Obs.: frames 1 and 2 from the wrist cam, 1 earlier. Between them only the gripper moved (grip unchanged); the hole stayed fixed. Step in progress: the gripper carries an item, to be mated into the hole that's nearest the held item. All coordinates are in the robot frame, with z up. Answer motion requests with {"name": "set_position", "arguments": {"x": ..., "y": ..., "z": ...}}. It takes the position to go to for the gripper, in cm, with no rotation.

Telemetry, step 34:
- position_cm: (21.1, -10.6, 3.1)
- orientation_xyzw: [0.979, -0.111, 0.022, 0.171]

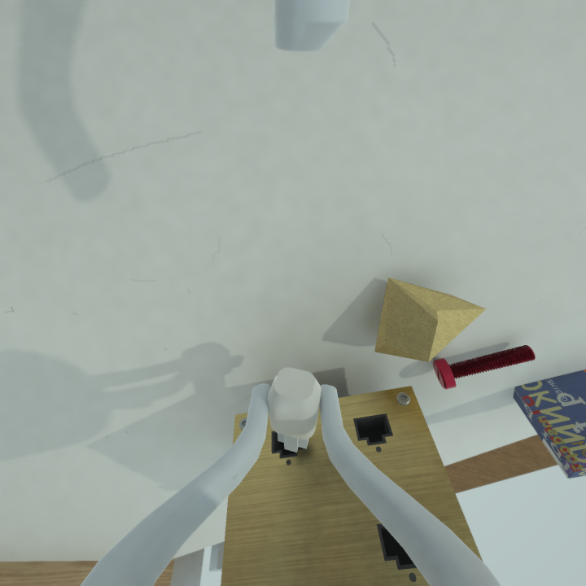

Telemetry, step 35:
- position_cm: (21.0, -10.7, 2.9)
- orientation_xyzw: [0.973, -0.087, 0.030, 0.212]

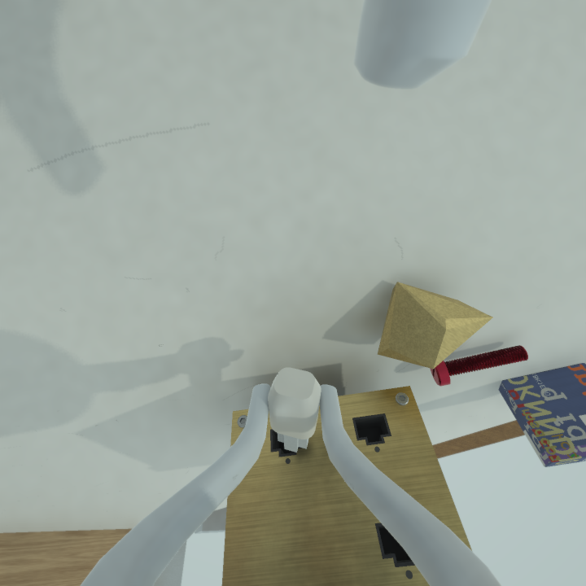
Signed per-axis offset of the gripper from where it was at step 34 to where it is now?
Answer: (-0.1, -0.1, -0.2)

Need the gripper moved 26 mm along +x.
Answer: {"name": "set_position", "arguments": {"x": 23.6, "y": -10.7, "z": 2.9}}

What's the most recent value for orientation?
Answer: [0.973, -0.087, 0.030, 0.212]
